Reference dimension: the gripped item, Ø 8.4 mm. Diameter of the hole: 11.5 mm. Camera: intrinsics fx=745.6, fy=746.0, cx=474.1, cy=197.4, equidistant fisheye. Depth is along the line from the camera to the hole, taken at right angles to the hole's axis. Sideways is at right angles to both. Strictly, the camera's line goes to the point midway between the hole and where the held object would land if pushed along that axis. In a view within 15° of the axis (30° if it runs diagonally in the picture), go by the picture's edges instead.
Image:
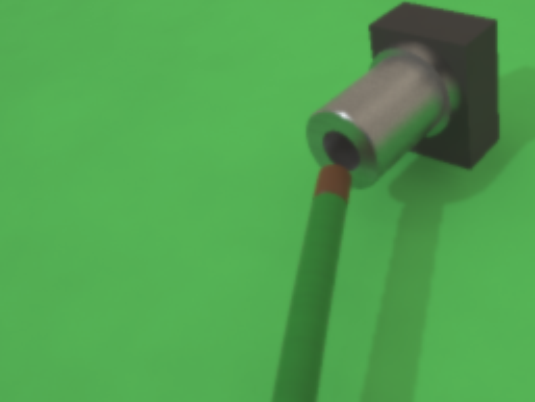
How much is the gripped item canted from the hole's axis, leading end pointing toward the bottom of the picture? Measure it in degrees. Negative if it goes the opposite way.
-24

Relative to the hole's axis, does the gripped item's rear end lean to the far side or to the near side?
Near side
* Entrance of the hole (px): [341, 151]
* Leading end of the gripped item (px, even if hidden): [335, 174]
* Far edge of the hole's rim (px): [330, 160]
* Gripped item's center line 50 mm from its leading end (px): [303, 345]
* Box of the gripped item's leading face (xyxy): [322, 164, 348, 184]
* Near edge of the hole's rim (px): [351, 141]
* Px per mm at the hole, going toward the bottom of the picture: 4.1
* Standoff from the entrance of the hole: 5.1 mm
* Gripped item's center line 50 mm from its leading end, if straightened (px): [190, 307]
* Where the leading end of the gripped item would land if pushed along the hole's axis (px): [348, 163]
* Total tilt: 30 deg
